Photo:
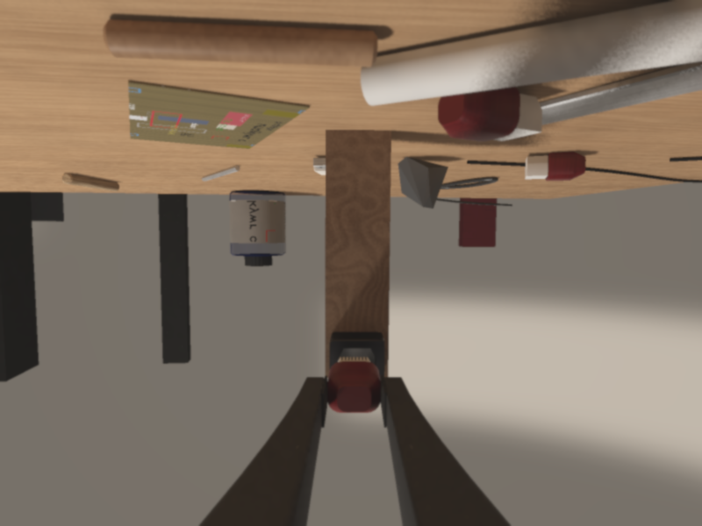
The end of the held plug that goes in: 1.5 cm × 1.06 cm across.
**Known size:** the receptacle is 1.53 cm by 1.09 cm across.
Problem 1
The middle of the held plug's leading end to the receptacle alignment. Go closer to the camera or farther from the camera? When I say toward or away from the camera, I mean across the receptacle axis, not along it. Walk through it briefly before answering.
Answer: Tip at [353, 370], receptacle at [357, 361]
Gap along the axis ≈ 7.5 mm
Pushed straight in, it lands at [353, 364]
Its miss has a component of 2.9 px farther from the camera
Scale that way ≈ 2.44 px/mm
Offset = 2.9 / 2.44 = 1.2 mm
Answer: closer

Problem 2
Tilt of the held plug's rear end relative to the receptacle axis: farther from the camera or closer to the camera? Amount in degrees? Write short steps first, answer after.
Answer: Tip at [353, 370]
20 mm back along its center line: [354, 389]
If it were straight, that would be at [354, 389]
The difference has a component of 0.0 px farther from the camera
At about 2.88 px/mm, that's 0.0 / 2.88 = 0.0 mm
Its rear end leans asin(0.0 / 20) = 0° that way
Answer: 0 degrees

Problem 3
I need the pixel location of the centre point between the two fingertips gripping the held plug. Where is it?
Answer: [354, 390]

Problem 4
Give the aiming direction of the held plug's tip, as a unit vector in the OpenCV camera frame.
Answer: [0.01, -0.08, 1.00]

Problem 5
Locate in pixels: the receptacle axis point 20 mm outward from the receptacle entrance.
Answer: [357, 378]

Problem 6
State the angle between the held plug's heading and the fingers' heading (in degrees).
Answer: 0 degrees

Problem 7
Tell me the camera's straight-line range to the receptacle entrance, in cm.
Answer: 18.1 cm

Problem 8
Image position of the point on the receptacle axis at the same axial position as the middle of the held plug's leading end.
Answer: [357, 367]
